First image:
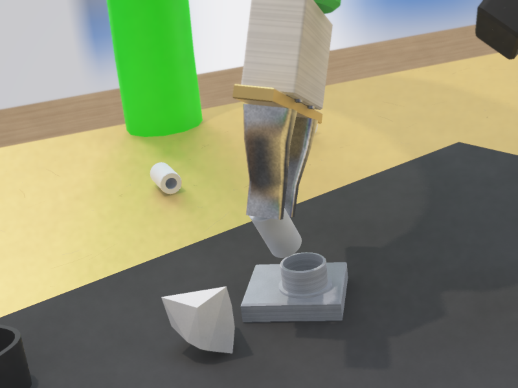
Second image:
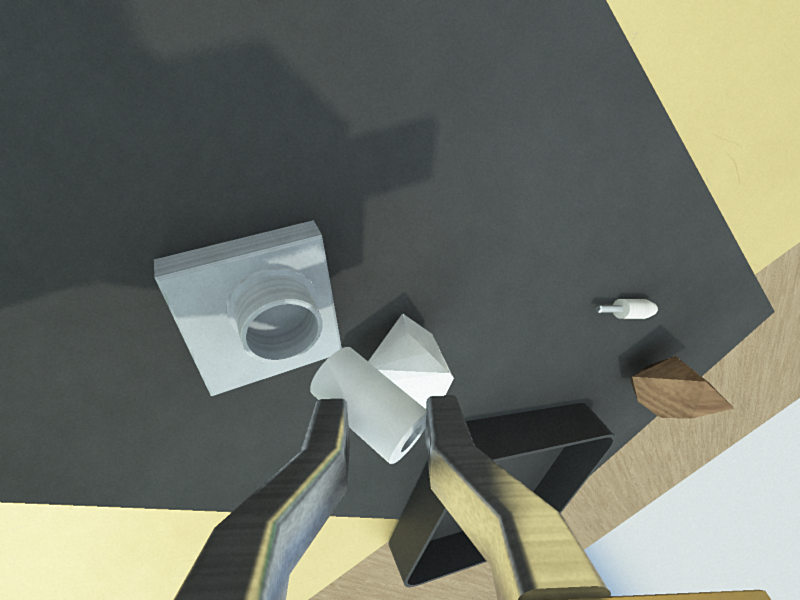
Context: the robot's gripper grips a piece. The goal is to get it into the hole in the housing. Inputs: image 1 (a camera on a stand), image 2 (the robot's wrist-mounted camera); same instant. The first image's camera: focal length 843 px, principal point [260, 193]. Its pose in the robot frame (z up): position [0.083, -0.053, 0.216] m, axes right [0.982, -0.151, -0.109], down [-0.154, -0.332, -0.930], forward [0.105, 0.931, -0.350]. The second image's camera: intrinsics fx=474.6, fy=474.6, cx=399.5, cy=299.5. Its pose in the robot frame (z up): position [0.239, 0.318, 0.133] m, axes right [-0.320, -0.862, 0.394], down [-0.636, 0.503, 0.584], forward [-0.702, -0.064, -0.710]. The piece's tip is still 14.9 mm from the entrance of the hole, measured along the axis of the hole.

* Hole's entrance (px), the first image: [303, 261]
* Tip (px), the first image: [285, 244]
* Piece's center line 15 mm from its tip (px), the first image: [275, 226]
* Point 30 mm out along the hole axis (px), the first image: [297, 209]
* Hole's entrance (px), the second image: [283, 333]
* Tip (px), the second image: [332, 370]
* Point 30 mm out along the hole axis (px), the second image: [309, 408]
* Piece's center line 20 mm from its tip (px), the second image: [383, 414]
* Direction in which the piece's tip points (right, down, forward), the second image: [-0.76, -0.55, 0.36]
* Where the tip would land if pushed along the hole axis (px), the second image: [318, 337]
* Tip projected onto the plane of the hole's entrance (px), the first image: [288, 270]
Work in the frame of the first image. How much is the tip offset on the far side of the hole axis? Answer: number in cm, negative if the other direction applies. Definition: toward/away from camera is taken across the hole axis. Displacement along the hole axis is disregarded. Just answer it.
-0.86
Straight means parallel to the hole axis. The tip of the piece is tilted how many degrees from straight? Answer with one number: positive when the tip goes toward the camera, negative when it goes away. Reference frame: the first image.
-24.6°
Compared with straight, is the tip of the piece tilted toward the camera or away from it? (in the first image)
The tip is tilted 24.6° away from the camera.
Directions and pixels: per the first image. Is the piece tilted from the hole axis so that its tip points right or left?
Right
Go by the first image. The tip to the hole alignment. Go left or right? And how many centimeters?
0.78 cm right
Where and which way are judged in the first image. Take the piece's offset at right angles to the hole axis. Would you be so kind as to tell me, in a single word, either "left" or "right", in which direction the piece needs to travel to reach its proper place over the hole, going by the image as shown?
right
